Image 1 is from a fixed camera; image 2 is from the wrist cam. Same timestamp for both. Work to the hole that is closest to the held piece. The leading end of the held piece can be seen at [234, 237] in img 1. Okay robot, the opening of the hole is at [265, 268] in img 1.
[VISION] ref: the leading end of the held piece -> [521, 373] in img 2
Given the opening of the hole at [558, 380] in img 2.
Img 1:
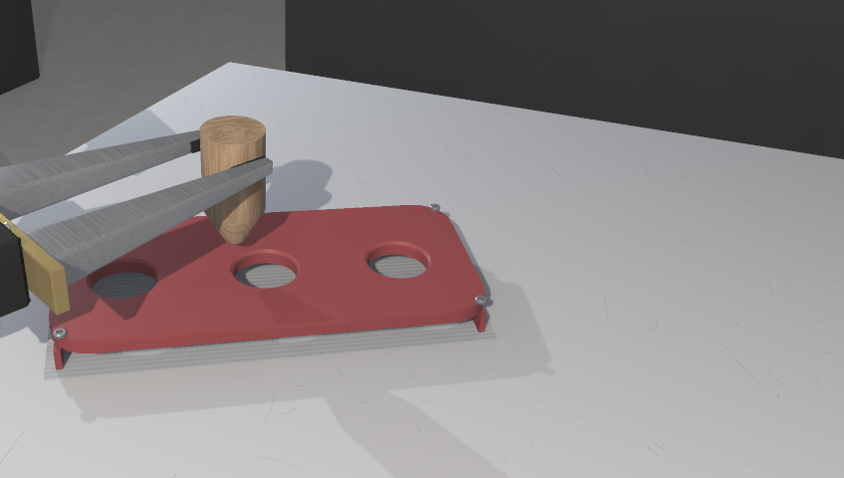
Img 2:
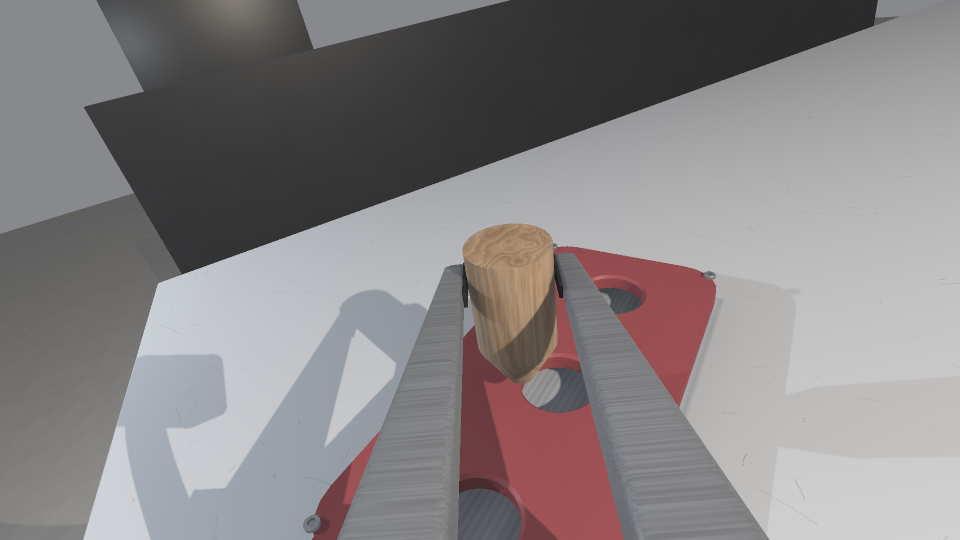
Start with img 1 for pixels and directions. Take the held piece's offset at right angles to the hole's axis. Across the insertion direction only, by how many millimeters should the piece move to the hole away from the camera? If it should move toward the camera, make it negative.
-8 mm

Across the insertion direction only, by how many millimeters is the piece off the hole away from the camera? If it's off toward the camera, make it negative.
+8 mm

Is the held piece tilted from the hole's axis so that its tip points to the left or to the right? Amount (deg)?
0.0°
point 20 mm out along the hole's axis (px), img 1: [265, 234]
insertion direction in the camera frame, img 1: [-0.09, 0.84, 0.53]
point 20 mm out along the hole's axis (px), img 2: [556, 345]
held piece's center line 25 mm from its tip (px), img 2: [515, 325]
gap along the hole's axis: 13 mm
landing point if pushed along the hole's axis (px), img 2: [523, 396]
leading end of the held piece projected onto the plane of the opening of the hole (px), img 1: [235, 259]
